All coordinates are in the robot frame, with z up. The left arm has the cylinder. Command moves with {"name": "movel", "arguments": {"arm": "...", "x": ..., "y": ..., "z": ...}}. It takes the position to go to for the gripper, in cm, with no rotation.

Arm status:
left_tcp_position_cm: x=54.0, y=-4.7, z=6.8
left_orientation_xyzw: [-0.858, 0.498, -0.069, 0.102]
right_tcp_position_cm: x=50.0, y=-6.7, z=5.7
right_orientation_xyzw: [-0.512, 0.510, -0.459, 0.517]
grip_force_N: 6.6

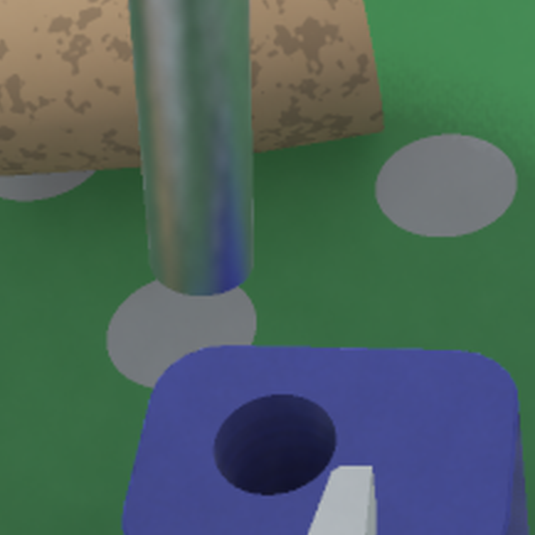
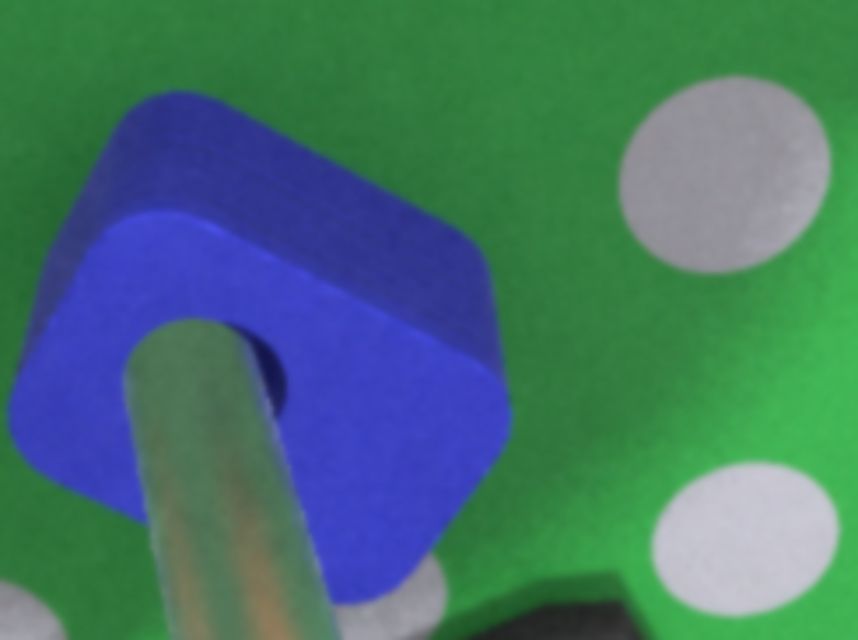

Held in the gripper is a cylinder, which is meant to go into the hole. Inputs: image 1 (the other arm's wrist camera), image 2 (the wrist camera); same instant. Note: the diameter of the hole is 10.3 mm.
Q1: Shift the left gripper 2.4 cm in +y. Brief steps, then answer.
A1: Now at x=54.0, y=-4.7, z=6.8
Move by x=0.0, y=2.4, z=0.0
x: 54.0 + 0.0 = 54.0
y: -4.7 + 2.4 = -2.3
z: 6.8 + 0.0 = 6.8
=> {"name": "movel", "arguments": {"arm": "left", "x": 54.0, "y": -2.3, "z": 6.8}}
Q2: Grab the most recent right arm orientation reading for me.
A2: [-0.512, 0.510, -0.459, 0.517]
